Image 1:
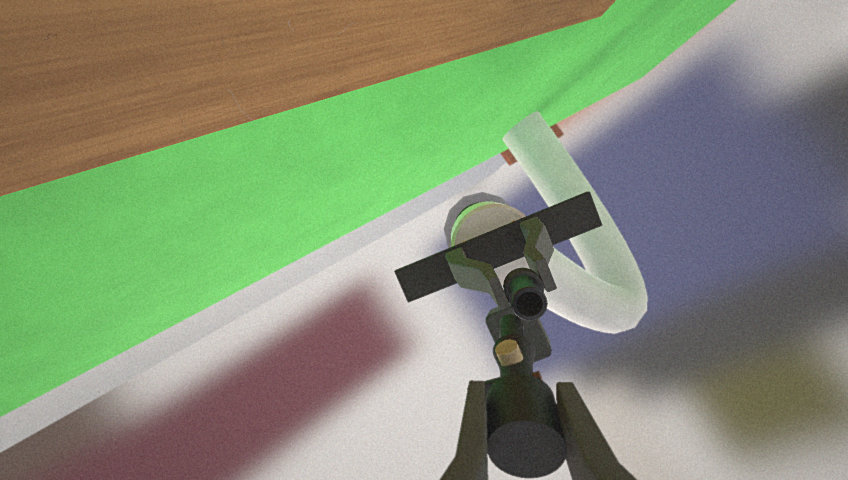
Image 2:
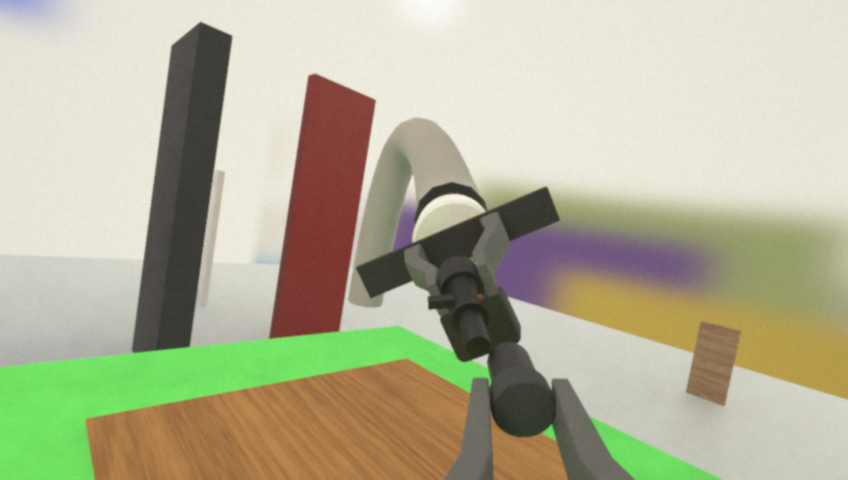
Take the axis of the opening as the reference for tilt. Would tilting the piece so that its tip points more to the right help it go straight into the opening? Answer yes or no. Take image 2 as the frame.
no
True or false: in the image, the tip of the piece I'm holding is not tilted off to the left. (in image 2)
True
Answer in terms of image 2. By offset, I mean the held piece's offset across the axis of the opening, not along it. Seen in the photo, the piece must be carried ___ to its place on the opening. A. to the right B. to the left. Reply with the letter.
A
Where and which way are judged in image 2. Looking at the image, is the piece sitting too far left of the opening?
Yes
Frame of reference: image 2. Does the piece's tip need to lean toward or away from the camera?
It needs to lean toward the camera.
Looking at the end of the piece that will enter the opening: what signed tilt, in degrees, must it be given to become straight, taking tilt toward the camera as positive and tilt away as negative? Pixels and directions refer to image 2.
12°
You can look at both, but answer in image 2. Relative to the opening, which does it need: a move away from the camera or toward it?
away
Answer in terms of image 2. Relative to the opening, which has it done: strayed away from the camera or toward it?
toward
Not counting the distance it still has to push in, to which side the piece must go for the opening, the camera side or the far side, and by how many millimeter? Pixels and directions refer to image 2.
To the far side, 4 mm.
